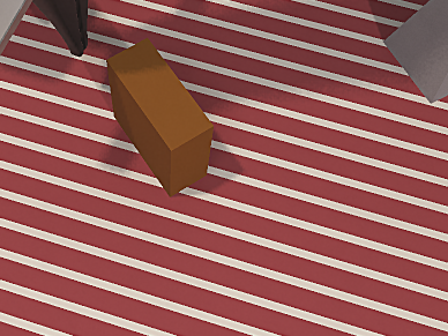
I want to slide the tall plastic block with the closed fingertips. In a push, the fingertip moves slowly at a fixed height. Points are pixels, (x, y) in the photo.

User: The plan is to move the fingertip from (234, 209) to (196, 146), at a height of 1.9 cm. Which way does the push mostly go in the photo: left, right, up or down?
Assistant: up

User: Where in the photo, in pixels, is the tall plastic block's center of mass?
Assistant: (159, 120)

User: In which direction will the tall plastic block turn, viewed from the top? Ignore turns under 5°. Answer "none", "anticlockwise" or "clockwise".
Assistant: anticlockwise
